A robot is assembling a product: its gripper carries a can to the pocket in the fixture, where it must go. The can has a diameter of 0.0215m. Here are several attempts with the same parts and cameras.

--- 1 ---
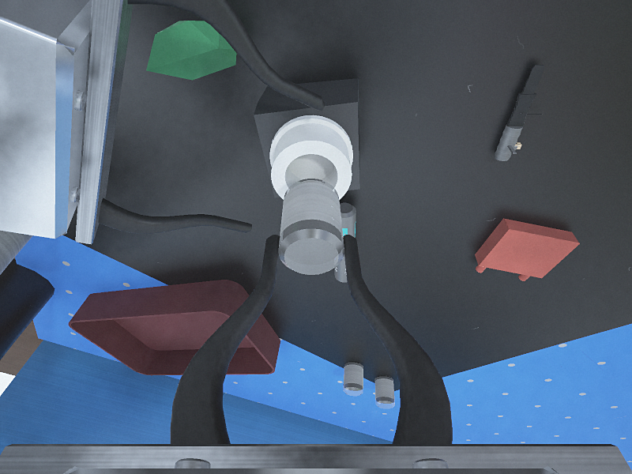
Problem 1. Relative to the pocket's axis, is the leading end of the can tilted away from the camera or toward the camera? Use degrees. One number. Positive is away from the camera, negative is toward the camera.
0.0

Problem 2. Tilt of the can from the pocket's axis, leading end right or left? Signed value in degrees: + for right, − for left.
0.0

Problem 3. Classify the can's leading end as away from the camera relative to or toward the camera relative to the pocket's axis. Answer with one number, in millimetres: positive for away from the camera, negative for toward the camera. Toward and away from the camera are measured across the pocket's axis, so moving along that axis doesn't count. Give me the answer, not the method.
0.0

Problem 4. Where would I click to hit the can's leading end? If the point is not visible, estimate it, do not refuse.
[311, 198]

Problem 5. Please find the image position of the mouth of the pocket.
[311, 177]

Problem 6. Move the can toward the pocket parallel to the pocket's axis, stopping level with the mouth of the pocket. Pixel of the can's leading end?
[311, 177]

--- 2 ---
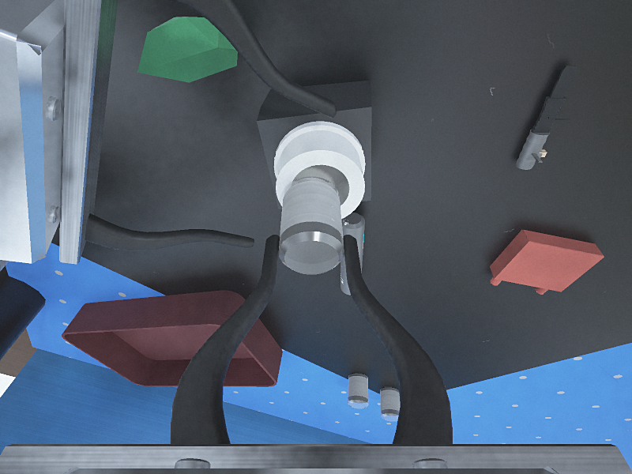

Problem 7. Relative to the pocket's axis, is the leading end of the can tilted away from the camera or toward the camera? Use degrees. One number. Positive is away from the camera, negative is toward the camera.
-4.0

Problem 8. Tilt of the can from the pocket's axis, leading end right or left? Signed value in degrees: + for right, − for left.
-0.1

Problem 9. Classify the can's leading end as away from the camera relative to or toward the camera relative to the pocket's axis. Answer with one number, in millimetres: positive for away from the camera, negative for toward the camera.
1.9

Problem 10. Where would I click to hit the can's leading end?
[311, 195]

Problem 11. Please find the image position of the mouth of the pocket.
[320, 190]

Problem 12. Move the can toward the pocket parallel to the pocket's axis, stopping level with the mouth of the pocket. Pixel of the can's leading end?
[311, 194]

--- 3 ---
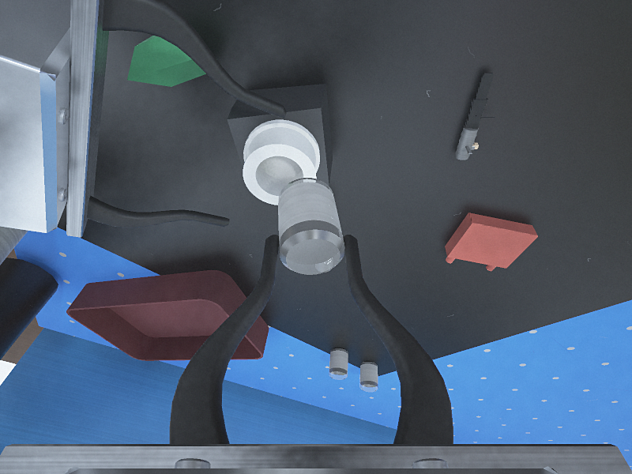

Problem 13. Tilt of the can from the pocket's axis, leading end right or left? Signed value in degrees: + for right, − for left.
-5.1

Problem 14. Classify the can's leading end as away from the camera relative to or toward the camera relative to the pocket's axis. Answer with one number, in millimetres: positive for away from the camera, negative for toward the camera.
-10.1

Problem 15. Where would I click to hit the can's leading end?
[305, 197]

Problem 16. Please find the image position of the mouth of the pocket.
[279, 177]

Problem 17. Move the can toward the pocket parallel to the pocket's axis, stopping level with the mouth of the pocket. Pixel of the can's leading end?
[306, 160]
